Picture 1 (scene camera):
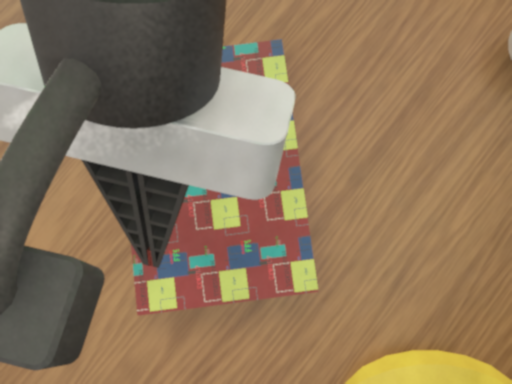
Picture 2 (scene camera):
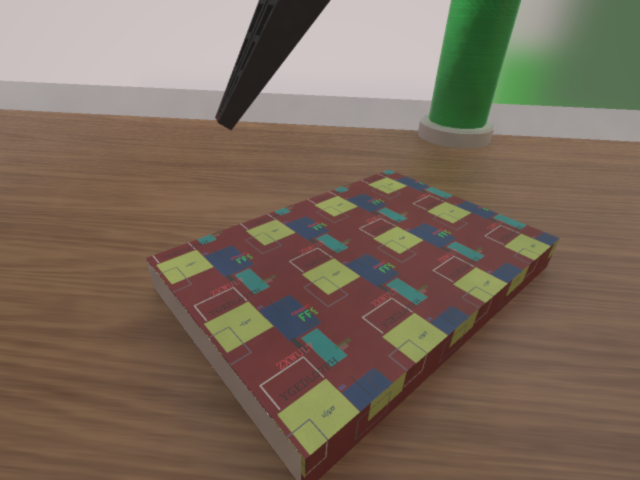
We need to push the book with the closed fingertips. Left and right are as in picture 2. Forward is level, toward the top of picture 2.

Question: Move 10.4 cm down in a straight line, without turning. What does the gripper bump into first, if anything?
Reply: The book
